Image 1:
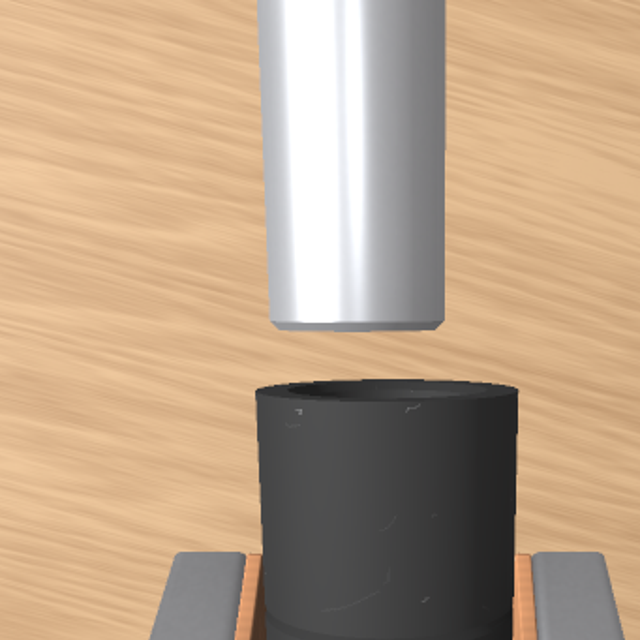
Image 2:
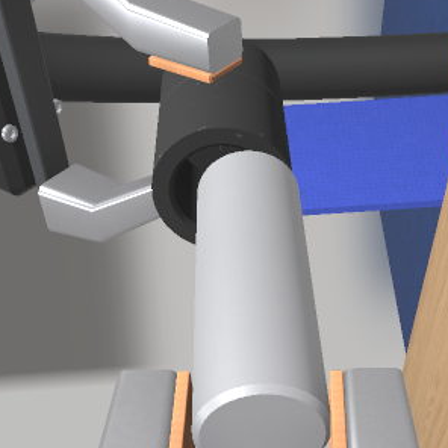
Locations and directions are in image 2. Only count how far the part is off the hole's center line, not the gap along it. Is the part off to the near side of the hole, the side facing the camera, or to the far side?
near
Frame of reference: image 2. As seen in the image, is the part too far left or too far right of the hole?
Too far right
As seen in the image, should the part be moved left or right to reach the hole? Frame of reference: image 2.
Left
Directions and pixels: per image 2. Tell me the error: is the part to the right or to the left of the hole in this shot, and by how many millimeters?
To the right, 5.4 millimeters
